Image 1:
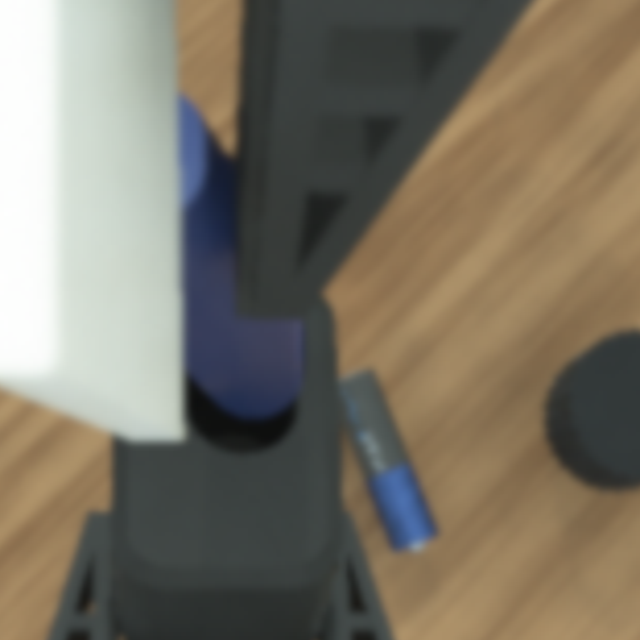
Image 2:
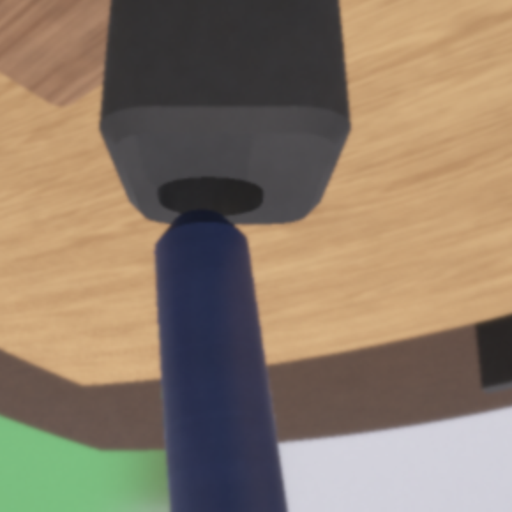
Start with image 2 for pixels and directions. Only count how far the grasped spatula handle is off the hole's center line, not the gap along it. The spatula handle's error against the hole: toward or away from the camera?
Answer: Away
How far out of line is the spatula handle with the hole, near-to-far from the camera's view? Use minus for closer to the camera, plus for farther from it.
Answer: +2.4 mm
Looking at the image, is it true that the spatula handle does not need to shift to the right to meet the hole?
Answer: No
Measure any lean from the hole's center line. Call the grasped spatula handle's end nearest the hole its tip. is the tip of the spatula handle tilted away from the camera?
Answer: yes
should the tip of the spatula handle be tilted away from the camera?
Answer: no
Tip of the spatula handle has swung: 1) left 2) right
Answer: 1
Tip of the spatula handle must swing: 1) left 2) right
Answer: 2
